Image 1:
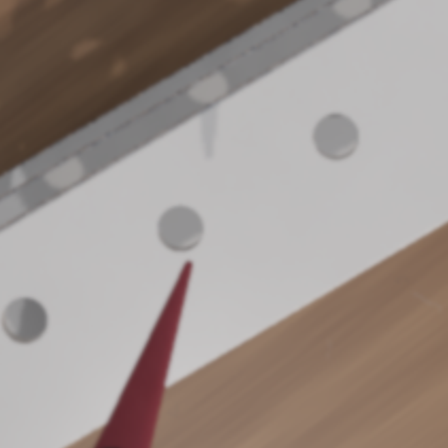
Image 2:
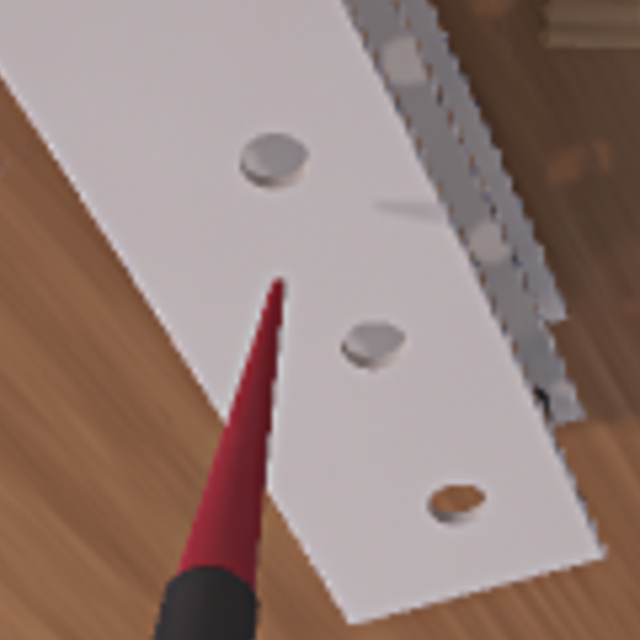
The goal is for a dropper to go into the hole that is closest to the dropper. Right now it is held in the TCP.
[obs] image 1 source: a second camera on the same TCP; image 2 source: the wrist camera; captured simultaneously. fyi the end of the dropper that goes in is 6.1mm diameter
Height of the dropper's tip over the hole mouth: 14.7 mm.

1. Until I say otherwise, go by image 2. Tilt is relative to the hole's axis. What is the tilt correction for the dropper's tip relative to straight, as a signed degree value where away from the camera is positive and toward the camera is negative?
-6.3°
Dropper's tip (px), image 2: [278, 284]
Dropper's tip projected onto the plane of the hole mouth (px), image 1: [199, 225]
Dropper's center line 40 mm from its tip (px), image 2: [215, 583]
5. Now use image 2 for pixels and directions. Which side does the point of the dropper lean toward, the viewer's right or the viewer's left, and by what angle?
The viewer's right, 7.6°
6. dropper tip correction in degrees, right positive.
-7.6
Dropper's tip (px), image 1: [188, 264]
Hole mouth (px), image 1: [180, 228]
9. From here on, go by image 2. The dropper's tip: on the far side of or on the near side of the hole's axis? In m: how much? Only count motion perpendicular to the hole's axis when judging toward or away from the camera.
Far side, 0.0027 m
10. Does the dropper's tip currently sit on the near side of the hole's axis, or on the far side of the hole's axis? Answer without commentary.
Far side
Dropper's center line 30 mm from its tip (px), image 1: [138, 406]
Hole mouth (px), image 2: [274, 161]
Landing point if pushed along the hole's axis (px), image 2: [275, 184]
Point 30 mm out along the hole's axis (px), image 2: [280, 378]
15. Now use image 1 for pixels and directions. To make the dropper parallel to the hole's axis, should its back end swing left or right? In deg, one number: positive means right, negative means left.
2.6
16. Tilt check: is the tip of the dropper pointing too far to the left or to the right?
right
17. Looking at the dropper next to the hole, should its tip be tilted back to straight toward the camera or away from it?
Its tip should be tilted back away from the camera.
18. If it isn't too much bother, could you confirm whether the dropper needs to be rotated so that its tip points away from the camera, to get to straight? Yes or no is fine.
Yes
